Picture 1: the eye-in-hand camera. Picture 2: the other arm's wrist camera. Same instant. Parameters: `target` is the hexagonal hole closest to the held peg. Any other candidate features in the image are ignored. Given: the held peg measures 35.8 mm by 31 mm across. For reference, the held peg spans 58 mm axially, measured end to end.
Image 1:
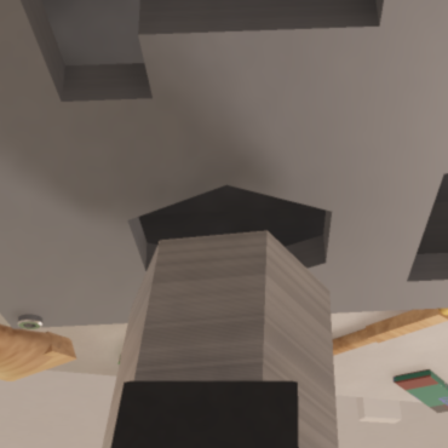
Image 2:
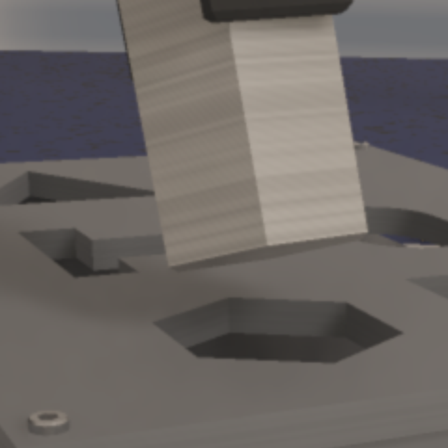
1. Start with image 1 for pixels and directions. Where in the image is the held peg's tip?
(229,298)

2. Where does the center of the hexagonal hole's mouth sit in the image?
(233,243)

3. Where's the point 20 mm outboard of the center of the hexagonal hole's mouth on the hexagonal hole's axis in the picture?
(235,344)

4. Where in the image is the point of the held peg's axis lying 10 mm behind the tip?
(225,343)

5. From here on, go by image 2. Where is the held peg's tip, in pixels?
(268,252)

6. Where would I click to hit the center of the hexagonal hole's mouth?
(277,327)

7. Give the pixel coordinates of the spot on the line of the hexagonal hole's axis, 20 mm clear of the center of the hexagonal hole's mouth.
(278,204)

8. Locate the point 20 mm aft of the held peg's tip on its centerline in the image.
(246,125)

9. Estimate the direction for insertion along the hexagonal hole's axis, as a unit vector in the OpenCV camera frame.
[-0.02, 0.91, 0.42]

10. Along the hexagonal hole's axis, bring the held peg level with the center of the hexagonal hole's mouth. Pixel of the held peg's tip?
(268,325)

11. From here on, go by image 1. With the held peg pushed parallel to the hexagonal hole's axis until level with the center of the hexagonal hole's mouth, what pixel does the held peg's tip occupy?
(228,239)

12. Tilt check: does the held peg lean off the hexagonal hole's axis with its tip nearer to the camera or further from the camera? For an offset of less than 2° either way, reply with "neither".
further

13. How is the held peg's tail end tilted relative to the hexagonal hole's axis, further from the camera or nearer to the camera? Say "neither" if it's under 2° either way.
nearer

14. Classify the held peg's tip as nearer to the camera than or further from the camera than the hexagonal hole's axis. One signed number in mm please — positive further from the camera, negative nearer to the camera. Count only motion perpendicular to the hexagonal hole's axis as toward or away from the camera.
-1.7

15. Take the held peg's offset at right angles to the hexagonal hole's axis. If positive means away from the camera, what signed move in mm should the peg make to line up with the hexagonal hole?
+1.7 mm

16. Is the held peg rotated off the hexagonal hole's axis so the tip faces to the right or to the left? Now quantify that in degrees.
4° right

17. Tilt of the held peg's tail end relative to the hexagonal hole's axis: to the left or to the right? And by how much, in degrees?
4° left

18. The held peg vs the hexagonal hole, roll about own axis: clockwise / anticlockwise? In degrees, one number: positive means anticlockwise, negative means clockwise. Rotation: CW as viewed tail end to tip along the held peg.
-23

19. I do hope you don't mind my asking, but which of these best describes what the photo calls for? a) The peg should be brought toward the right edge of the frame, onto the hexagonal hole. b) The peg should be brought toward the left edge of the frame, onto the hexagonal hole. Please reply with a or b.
a

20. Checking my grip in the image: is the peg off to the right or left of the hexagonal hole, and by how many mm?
Left, 0.9 mm
